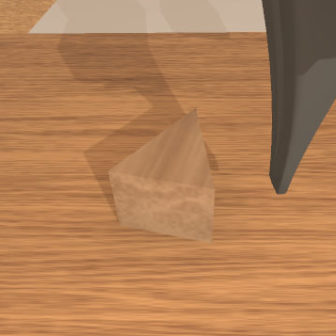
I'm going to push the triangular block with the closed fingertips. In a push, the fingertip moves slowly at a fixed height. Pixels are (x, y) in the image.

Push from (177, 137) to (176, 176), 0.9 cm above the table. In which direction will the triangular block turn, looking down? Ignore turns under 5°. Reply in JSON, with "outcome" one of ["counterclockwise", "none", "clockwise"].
{"outcome": "clockwise"}
